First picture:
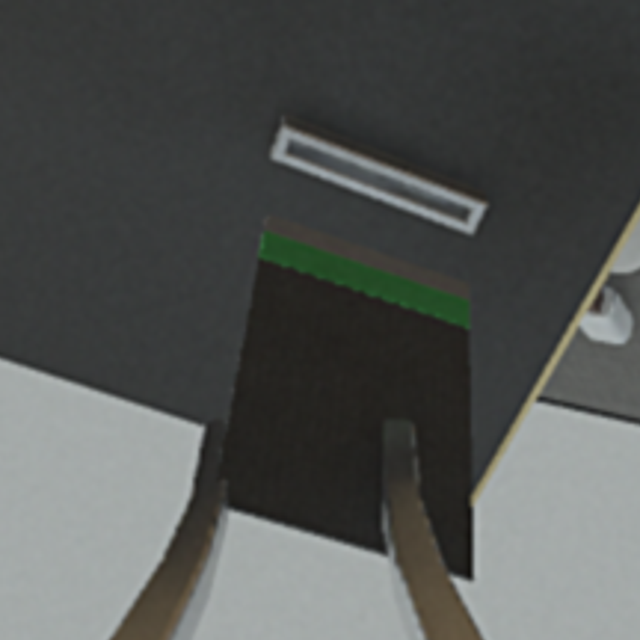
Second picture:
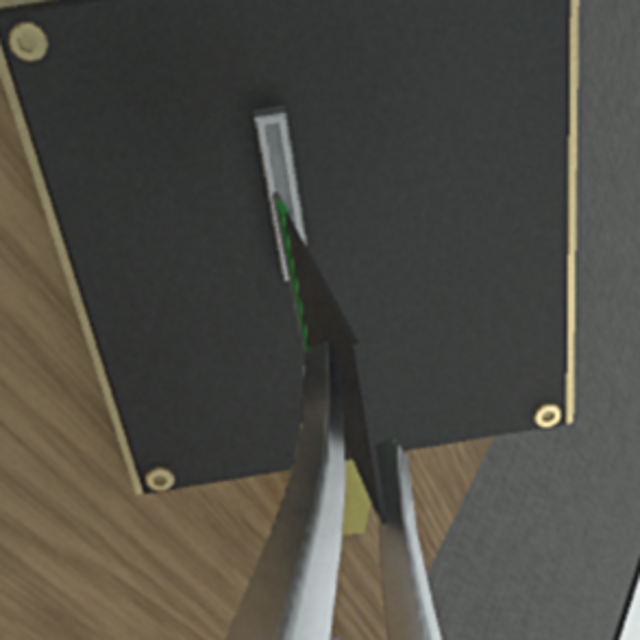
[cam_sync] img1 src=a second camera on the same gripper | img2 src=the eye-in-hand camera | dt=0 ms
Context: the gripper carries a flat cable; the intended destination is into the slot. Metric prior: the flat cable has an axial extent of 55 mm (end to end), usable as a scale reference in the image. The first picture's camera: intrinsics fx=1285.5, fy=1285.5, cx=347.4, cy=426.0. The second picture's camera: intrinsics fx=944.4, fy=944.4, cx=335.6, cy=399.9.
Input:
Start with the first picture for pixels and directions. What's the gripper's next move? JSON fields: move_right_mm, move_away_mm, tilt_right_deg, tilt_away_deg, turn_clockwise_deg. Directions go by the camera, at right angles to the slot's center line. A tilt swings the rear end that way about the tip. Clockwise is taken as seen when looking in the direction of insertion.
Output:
{"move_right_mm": 1.5, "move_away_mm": 1.5, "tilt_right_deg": 2, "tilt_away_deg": -8, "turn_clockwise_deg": 1}
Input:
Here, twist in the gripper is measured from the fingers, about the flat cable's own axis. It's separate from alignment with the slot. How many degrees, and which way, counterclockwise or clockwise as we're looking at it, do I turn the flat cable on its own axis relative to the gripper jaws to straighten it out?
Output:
20 degrees counterclockwise
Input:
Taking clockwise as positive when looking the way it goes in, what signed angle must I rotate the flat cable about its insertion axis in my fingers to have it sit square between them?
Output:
-20°
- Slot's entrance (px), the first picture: x=380, y=182
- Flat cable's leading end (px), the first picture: x=368, y=252
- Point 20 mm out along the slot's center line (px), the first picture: x=379, y=238
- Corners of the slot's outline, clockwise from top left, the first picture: x=290, y=140, x=472, y=210, x=466, y=222, x=284, y=153
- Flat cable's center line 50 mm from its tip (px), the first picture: x=347, y=510
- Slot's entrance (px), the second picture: x=284, y=202
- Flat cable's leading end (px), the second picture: x=290, y=272
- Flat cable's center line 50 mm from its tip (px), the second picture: x=363, y=424
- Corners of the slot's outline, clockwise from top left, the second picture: x=265, y=126, x=277, y=124, x=302, y=271, x=291, y=273
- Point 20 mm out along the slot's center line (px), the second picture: x=290, y=243
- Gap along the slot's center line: 2.8 cm
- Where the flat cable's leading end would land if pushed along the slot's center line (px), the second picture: x=282, y=212
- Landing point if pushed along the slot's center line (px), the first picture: x=370, y=173
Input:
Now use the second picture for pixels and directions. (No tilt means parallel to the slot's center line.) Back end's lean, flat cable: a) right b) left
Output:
a
